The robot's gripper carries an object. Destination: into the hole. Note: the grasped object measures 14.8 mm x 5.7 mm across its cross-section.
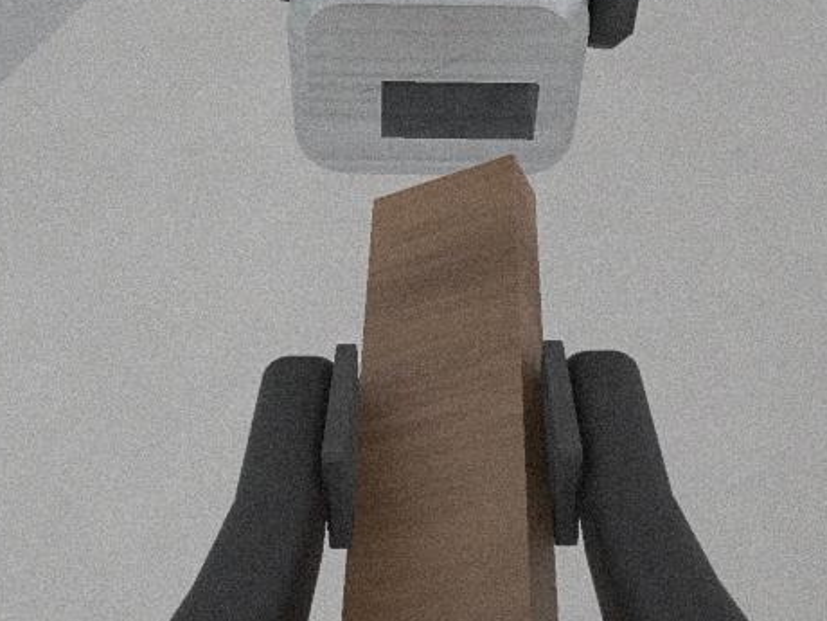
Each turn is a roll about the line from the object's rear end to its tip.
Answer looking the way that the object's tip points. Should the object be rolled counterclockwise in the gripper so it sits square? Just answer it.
No

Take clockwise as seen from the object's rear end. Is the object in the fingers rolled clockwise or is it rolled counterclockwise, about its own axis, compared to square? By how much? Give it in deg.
23° counterclockwise

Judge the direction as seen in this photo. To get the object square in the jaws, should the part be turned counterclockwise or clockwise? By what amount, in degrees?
23° clockwise
